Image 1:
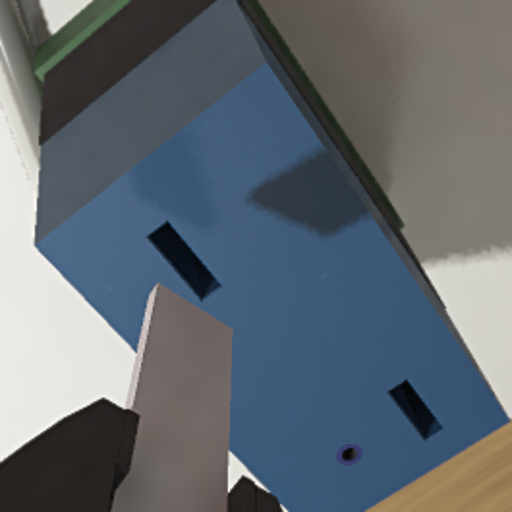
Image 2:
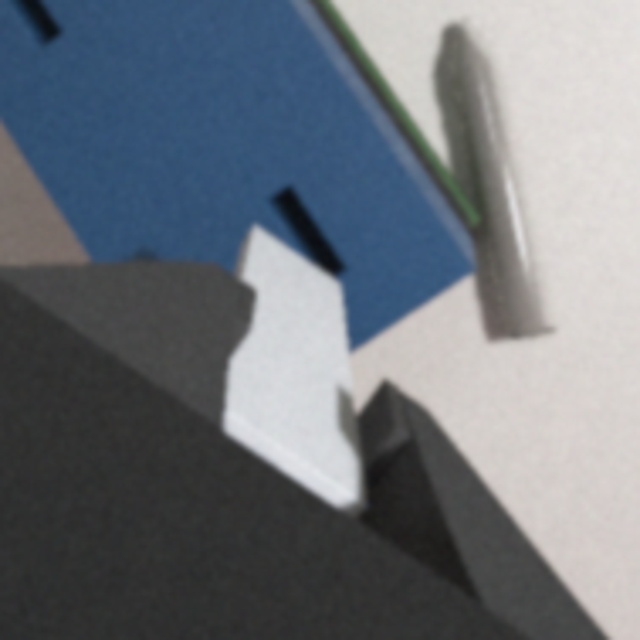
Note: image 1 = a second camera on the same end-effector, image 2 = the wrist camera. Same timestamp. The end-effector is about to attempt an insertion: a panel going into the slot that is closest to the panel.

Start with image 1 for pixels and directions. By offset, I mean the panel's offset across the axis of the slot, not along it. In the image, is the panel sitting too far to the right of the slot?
No
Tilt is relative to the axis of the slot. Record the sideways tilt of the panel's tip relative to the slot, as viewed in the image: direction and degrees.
Right, 7°
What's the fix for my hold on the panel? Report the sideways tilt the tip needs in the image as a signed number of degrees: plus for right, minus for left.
-7°
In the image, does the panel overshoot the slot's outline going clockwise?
No.
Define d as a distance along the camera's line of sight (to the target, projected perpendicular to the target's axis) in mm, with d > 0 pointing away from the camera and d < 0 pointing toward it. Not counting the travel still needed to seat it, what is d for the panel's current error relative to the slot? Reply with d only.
-2.3
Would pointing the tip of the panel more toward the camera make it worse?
No
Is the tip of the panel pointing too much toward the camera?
No
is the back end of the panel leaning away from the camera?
no
